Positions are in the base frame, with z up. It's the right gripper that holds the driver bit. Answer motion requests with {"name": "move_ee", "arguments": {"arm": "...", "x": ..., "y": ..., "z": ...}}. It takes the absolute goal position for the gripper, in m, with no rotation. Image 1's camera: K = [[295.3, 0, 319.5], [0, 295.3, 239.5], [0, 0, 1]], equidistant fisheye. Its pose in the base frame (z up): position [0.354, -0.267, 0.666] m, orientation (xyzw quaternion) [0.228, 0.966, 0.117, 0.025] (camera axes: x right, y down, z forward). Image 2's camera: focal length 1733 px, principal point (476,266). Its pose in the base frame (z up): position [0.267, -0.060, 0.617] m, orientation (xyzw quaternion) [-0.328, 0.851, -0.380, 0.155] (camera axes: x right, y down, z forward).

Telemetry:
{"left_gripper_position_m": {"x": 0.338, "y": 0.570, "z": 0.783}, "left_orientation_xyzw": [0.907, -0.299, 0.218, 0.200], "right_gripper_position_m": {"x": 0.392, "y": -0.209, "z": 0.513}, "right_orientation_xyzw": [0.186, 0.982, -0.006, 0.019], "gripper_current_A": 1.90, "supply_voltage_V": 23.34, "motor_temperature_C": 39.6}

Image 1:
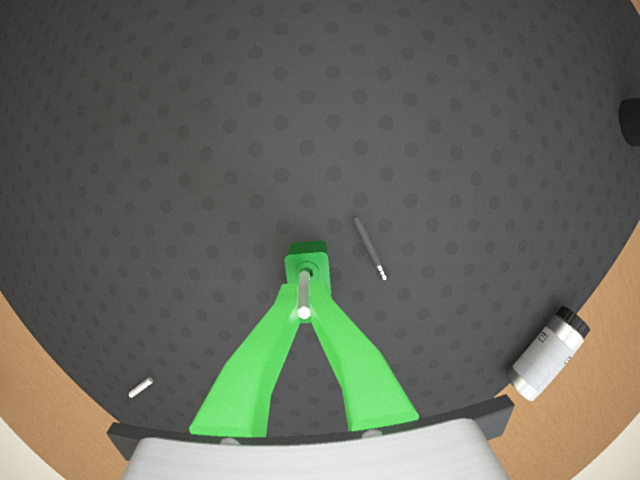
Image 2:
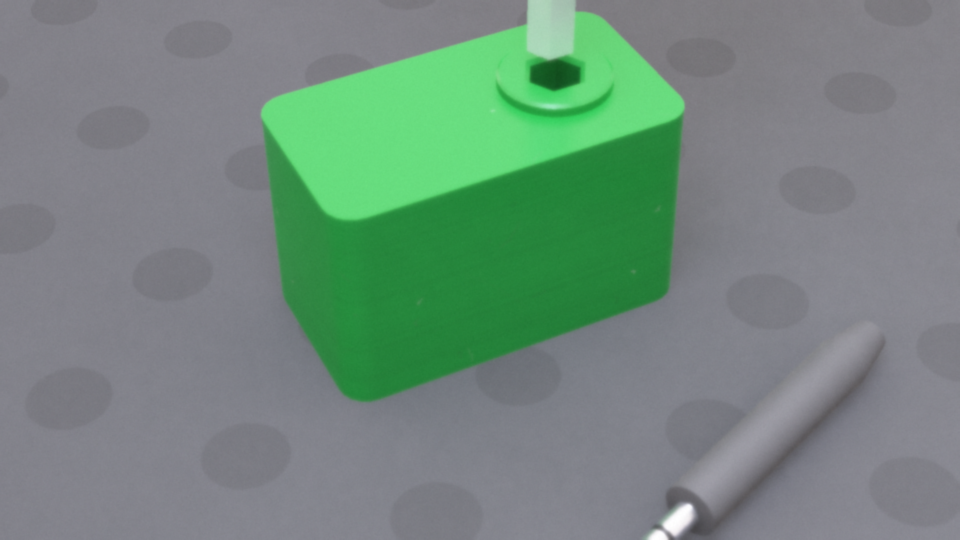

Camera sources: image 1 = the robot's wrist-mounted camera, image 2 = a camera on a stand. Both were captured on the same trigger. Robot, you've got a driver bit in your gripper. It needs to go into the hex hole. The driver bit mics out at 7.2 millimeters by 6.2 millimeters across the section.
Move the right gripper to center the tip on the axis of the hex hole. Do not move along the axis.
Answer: {"name": "move_ee", "arguments": {"arm": "right", "x": 0.391, "y": -0.208, "z": 0.513}}
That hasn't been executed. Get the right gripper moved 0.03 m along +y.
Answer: {"name": "move_ee", "arguments": {"arm": "right", "x": 0.392, "y": -0.179, "z": 0.513}}
